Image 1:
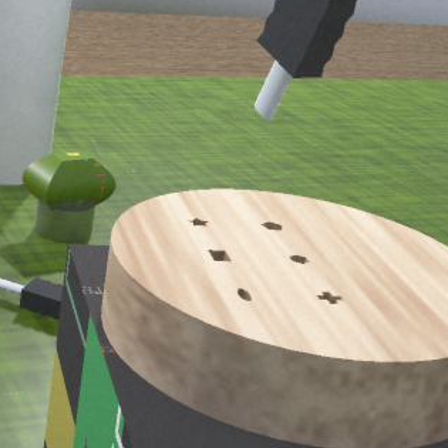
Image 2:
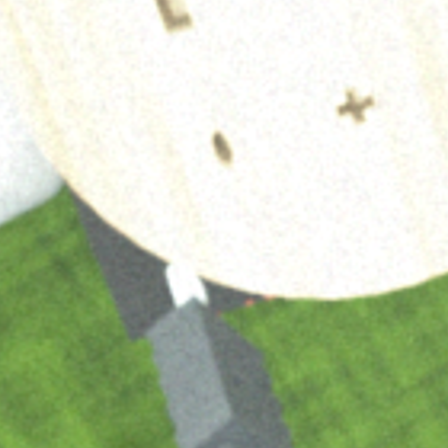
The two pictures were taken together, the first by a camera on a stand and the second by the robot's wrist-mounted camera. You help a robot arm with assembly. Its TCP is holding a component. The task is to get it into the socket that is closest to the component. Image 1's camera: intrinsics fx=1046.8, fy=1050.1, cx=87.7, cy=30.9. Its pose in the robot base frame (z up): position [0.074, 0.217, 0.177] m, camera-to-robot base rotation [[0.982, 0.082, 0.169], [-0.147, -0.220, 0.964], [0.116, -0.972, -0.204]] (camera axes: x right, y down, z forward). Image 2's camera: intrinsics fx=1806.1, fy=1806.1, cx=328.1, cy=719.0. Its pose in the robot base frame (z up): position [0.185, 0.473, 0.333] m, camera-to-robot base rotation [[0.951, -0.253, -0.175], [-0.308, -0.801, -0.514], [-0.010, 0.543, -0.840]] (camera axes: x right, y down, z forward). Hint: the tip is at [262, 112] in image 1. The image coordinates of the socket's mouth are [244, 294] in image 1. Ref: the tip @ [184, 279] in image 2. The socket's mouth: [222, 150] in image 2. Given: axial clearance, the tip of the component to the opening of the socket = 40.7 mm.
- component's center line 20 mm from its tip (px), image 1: [302, 29]
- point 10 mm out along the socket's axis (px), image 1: [251, 250]
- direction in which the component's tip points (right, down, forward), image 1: [-0.30, 0.83, 0.47]
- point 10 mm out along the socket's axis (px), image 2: [218, 171]
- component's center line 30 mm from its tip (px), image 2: [234, 435]
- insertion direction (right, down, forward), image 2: [0.01, -0.54, 0.84]
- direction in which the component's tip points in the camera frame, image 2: [-0.23, -0.72, 0.65]
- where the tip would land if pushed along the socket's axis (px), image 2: [207, 179]
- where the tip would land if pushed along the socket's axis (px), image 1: [233, 300]

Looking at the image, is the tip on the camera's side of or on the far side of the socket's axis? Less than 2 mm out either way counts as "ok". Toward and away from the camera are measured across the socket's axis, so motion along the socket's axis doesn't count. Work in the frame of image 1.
camera's side

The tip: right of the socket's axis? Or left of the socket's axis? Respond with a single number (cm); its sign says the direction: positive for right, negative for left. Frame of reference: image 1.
-0.21

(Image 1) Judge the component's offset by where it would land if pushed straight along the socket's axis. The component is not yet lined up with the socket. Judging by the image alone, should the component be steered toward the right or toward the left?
Toward the right

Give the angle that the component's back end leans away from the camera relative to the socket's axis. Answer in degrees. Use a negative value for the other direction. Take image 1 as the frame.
-15

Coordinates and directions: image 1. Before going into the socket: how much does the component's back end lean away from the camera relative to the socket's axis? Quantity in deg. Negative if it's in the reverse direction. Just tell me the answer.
-15

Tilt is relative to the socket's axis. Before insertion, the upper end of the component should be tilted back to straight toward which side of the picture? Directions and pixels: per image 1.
Left

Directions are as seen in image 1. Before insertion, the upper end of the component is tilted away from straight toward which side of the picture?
Right

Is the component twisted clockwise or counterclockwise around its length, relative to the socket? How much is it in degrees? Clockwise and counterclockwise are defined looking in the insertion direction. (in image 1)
counterclockwise, 22 deg
